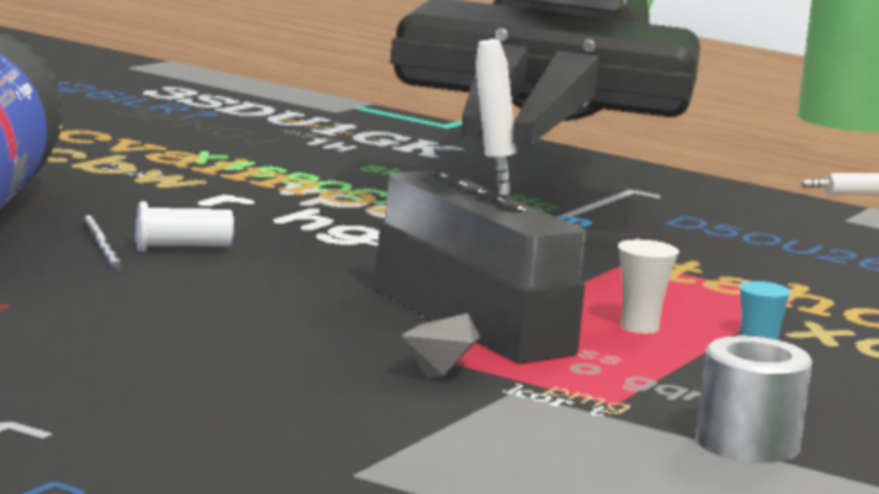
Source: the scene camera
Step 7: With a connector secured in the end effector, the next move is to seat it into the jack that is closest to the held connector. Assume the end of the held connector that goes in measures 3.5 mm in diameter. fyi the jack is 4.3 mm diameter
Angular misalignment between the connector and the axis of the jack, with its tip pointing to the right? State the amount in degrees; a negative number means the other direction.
11
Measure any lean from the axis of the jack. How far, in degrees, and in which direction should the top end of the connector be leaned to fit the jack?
11° to the right
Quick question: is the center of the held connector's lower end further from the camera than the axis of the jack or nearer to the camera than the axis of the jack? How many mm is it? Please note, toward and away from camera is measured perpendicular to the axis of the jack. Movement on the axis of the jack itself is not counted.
Can't tell exactly from this view: somewhere between 5 mm nearer and 5 mm further. A closer look or another angle would help.
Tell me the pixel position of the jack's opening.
(510,208)
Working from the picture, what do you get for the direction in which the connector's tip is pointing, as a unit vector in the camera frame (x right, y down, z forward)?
[0.07, 0.97, 0.22]
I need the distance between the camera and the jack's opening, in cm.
67.9 cm
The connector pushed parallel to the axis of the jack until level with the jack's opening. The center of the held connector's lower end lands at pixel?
(503,208)
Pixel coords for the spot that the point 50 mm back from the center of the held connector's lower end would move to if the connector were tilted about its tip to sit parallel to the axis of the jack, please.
(519,45)
